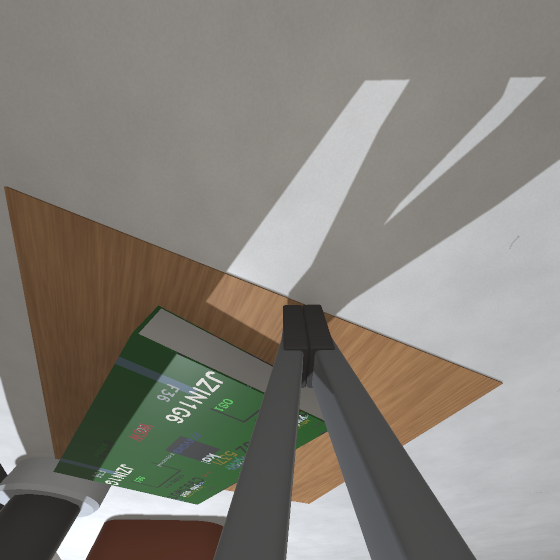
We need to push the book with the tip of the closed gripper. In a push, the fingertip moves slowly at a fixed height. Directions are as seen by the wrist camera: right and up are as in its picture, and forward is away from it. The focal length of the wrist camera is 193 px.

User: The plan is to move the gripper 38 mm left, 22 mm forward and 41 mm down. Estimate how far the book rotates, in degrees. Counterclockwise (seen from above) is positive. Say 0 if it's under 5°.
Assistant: 0

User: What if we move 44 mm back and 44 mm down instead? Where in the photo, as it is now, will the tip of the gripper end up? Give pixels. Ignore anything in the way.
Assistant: [317, 506]

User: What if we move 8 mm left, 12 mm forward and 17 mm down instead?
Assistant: [285, 348]

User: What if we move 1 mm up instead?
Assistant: [301, 321]

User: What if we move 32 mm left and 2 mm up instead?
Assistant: [240, 318]
